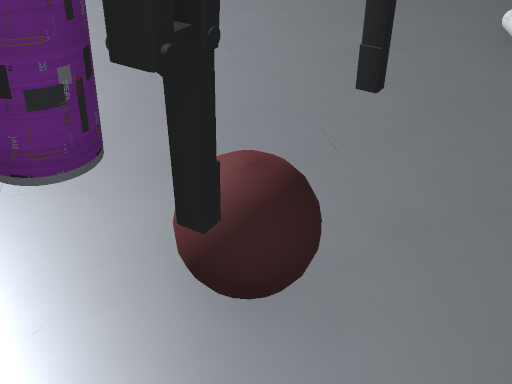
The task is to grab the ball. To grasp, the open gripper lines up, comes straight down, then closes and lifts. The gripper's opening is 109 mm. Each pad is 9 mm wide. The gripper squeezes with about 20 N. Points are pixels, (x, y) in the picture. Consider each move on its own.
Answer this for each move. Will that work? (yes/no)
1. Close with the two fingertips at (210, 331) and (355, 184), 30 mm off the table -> no
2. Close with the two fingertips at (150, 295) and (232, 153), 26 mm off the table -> no
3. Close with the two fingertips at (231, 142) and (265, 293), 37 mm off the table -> yes
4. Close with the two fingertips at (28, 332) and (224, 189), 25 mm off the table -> no
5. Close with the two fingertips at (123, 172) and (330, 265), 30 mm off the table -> yes
